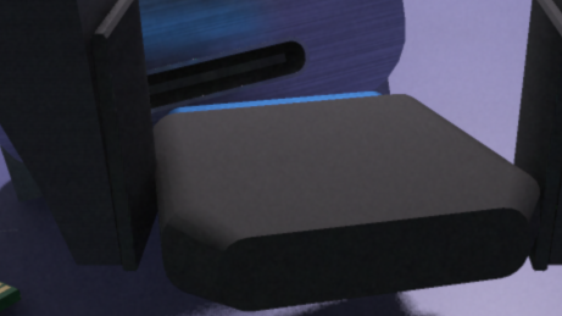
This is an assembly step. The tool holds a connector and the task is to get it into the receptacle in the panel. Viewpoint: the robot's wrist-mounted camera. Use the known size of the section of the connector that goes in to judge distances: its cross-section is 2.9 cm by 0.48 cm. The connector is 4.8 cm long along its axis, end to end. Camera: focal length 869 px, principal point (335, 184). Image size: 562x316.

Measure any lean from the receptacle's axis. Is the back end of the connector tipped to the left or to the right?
left
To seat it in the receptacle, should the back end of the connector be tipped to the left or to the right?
right
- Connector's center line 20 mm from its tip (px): (308, 159)
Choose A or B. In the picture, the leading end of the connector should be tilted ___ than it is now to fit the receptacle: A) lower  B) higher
B
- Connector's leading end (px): (278, 117)
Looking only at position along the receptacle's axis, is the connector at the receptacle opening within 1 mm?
No
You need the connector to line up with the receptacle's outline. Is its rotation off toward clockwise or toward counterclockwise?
It's off toward clockwise.
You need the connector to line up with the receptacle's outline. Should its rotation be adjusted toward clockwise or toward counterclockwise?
It should be adjusted toward counterclockwise.
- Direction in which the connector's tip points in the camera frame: [-0.22, -0.30, 0.93]
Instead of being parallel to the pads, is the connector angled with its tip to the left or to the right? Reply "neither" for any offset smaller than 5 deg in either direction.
Left
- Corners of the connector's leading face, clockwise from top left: (163, 108), (385, 89), (386, 125), (167, 145)
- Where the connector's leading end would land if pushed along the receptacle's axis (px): (229, 65)
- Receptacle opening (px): (217, 75)
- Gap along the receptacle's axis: 30.5 mm
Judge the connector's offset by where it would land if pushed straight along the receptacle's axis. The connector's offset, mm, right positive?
2.0 mm
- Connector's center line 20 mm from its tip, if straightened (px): (326, 167)
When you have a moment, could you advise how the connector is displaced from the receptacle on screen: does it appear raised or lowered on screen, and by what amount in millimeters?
Raised, 1.5 mm
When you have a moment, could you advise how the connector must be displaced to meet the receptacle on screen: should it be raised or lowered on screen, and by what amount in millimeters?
Lowered, 1.5 mm
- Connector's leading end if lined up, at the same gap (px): (264, 129)
